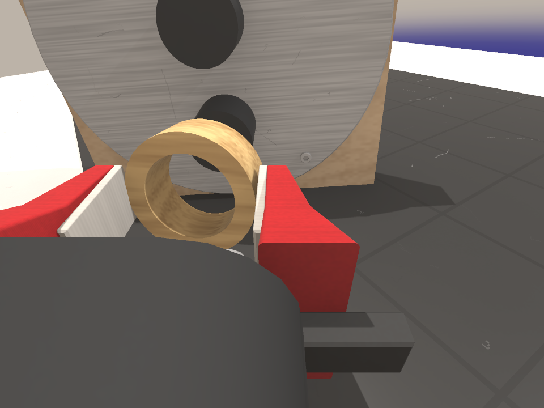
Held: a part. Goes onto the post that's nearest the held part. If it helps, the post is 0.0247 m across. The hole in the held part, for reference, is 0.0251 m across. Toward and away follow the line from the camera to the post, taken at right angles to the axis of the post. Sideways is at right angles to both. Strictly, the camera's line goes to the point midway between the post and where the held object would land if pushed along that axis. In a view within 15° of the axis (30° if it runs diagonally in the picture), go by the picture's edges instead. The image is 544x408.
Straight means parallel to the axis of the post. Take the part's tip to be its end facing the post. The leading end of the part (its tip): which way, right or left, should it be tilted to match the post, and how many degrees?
Left, 11°
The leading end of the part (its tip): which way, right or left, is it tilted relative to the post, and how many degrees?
Right, 11°
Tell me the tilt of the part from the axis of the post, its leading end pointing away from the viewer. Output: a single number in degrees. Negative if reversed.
4
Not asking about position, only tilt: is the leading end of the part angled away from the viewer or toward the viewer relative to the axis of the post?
away
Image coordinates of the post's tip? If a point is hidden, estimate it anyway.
[220, 143]
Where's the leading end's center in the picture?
[208, 177]
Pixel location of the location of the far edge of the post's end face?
[210, 169]
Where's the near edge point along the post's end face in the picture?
[230, 113]
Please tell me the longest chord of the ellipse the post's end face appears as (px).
68
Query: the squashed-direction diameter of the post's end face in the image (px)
59
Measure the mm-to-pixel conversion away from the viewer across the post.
2.4
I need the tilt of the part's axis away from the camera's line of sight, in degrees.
31
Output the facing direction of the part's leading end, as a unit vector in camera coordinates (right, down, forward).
[0.14, -0.46, 0.87]
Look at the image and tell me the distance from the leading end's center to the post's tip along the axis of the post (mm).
25
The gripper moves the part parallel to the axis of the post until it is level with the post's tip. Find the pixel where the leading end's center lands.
[220, 143]
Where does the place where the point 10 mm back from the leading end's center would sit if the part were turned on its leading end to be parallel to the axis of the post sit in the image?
[201, 195]
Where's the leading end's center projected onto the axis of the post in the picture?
[207, 177]
